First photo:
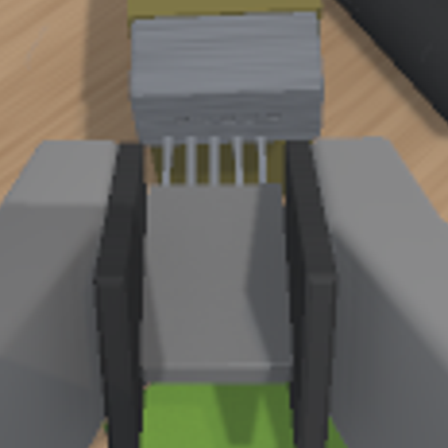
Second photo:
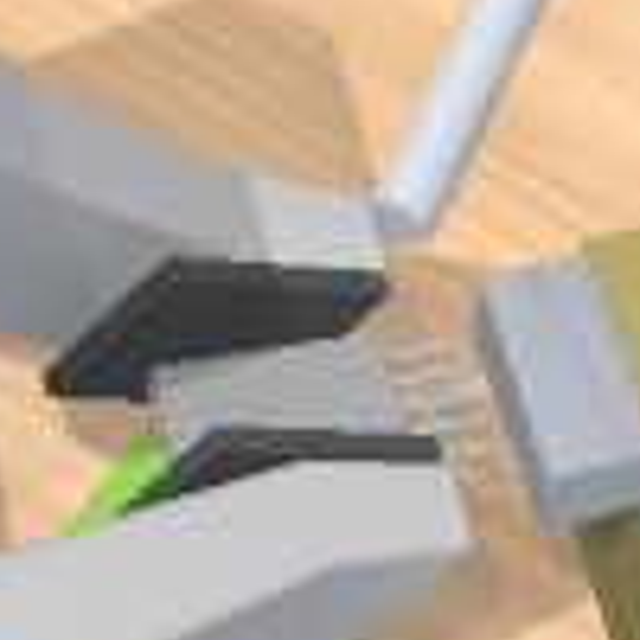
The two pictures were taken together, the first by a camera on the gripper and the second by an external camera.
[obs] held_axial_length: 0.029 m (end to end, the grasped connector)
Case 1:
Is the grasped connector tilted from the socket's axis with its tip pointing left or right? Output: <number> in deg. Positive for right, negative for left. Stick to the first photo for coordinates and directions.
1

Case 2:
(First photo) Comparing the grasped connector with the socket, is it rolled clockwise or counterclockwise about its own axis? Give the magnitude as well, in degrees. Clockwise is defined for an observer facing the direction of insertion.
2° clockwise

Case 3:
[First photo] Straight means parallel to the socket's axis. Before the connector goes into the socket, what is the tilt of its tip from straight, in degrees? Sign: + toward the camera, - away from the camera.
-11°

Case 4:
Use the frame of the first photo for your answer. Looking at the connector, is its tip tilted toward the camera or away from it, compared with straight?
away

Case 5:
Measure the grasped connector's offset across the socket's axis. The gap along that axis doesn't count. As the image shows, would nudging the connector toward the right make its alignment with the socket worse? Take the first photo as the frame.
No
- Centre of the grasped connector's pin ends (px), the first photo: (214, 139)
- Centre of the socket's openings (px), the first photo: (228, 118)
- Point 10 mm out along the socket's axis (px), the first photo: (230, 198)
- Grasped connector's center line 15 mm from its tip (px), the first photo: (215, 250)
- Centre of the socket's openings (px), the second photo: (508, 404)
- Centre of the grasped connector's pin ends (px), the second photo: (476, 396)
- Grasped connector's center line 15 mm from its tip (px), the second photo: (320, 421)
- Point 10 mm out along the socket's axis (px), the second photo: (401, 432)
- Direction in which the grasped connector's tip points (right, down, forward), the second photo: [0.91, -0.06, 0.41]
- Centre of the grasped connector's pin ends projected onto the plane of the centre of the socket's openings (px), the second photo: (502, 389)
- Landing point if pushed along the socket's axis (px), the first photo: (214, 120)

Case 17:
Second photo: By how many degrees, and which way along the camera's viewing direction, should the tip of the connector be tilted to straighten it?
10° toward the camera

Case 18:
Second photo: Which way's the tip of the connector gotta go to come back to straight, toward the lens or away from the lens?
Toward

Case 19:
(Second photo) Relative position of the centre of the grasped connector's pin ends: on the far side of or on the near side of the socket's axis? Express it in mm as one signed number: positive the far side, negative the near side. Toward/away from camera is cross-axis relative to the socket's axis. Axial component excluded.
0.8

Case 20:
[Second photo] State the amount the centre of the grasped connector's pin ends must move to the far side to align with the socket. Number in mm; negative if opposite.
-0.8
